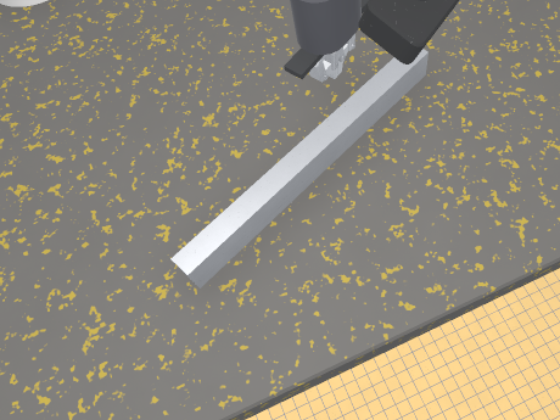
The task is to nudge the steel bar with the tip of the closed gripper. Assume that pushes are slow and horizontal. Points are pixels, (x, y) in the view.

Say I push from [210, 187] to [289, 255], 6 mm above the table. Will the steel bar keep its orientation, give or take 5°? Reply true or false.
false
